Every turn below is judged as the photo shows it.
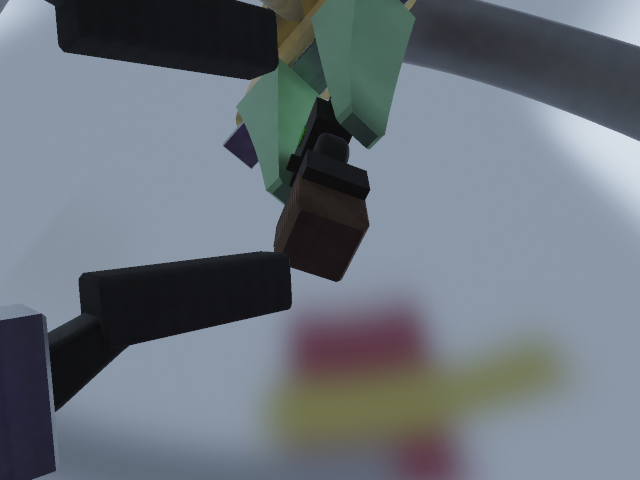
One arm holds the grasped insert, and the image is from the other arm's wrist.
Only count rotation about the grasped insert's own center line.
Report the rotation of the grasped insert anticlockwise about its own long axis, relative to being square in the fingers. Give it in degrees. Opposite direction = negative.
+21.4
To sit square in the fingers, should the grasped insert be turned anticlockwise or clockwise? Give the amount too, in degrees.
21.4 degrees clockwise
